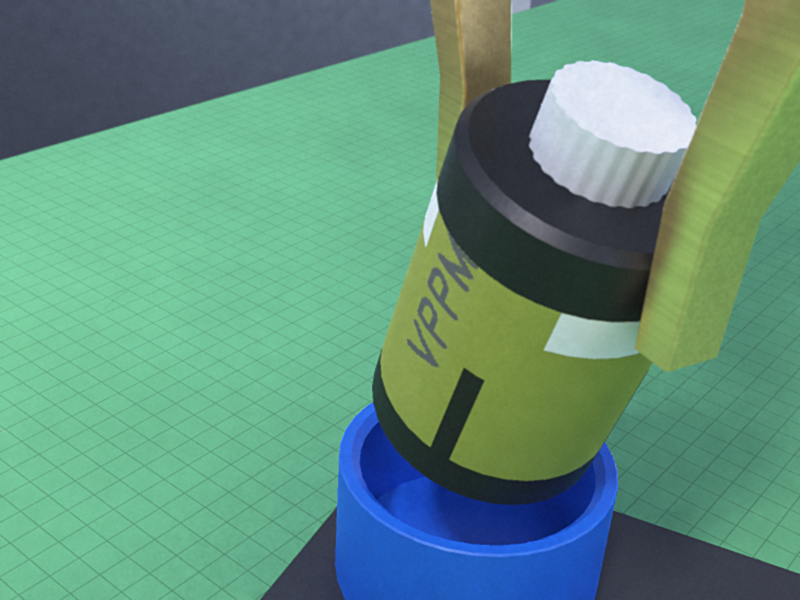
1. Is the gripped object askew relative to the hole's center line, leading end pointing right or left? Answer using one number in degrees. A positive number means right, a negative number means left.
-12

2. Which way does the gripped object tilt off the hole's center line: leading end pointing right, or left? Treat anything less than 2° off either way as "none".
Left

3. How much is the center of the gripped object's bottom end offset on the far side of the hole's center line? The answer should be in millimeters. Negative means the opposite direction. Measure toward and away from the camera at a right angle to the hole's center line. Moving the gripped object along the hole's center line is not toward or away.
-0.8

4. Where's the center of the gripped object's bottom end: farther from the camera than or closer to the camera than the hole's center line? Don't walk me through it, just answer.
Closer

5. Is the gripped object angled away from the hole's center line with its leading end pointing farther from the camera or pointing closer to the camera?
Farther
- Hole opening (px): (478, 456)
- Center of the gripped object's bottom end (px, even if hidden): (483, 410)
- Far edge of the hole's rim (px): (485, 390)
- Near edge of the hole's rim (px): (468, 537)
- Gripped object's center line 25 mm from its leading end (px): (516, 338)
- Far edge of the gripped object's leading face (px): (497, 337)
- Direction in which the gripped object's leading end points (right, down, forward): [-0.23, 0.69, 0.69]
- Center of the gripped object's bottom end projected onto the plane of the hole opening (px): (477, 458)
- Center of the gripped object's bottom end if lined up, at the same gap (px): (483, 408)
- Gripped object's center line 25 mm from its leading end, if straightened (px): (494, 318)
